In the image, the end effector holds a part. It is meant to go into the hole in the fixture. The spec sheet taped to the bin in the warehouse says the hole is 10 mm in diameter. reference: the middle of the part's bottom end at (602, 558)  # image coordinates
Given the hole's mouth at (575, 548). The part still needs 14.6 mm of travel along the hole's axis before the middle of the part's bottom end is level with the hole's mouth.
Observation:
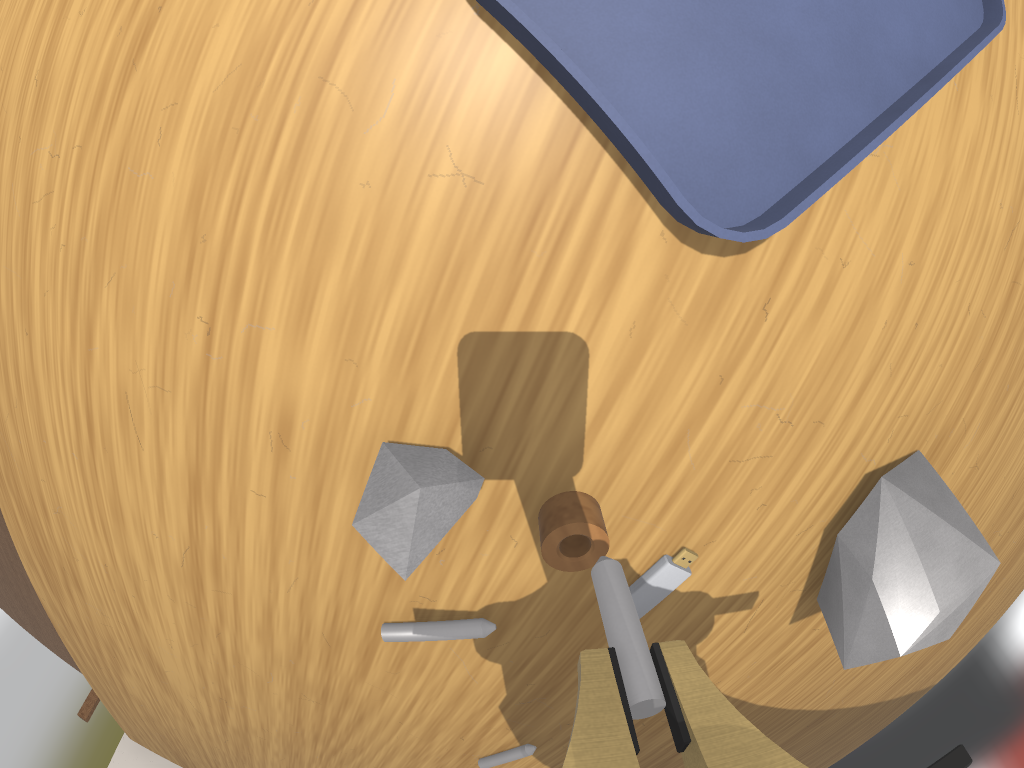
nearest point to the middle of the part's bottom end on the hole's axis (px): (581, 583)
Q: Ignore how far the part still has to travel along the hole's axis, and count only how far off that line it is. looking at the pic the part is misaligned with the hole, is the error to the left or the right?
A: to the right
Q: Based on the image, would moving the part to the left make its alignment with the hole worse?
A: No
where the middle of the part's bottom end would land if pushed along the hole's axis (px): (594, 524)
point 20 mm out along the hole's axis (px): (584, 597)
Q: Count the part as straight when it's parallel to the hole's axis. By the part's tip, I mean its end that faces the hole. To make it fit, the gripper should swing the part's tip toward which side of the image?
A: Right
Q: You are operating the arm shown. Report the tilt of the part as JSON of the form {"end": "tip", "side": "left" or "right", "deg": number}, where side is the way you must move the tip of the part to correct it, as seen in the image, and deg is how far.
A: {"end": "tip", "side": "right", "deg": 2}
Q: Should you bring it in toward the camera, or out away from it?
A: Out away from it
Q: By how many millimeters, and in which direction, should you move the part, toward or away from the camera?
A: 8.2 mm away from the camera
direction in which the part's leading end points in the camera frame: [-0.03, -0.34, 0.94]
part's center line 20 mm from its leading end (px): (618, 612)
